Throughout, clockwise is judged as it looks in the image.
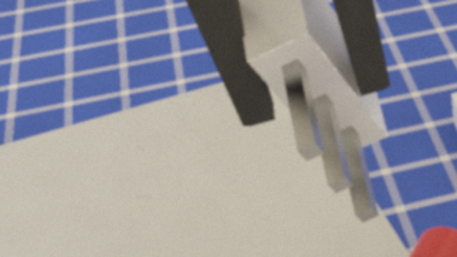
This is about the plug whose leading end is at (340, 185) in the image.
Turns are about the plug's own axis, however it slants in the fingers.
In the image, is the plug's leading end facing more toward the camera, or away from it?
toward
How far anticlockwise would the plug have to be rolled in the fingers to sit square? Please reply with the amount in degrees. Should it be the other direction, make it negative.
-14.0
